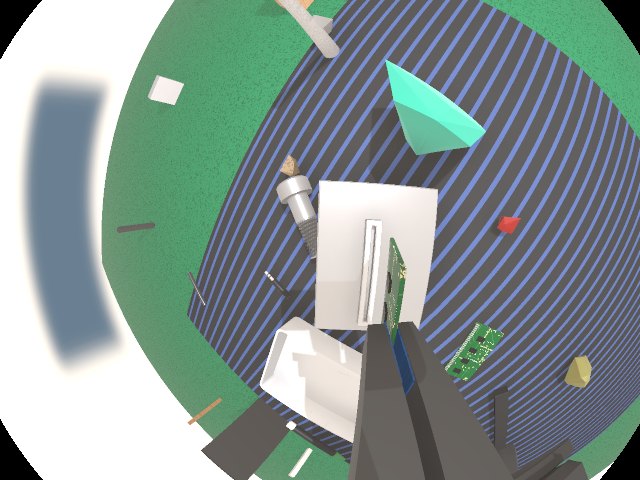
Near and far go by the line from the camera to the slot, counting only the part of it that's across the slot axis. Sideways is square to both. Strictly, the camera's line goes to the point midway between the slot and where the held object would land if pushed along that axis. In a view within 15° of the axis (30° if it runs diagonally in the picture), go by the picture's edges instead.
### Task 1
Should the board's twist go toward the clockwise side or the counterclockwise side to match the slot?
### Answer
clockwise
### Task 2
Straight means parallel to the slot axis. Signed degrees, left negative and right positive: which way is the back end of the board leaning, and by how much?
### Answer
-10°
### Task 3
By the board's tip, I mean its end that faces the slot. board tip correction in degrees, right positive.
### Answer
-10
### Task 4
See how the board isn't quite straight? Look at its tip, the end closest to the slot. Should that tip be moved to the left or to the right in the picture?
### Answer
Left
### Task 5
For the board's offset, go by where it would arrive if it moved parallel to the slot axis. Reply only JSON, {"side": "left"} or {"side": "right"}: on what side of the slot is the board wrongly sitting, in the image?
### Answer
{"side": "right"}
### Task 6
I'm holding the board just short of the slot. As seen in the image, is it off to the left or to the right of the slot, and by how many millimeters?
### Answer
To the right, 1.6 mm
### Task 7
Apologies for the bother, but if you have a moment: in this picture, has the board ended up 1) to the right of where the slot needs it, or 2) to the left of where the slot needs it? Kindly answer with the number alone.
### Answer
1
